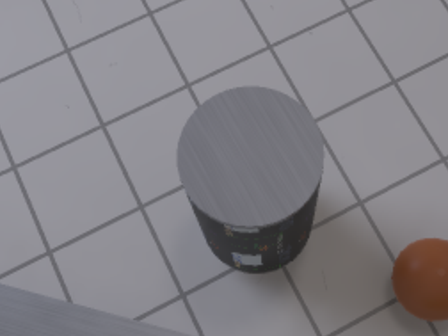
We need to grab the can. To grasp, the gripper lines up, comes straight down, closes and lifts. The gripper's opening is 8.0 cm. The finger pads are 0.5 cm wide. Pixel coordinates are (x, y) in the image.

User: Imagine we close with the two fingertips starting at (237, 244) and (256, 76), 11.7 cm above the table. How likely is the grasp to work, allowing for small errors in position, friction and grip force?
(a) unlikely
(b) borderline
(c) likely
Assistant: c
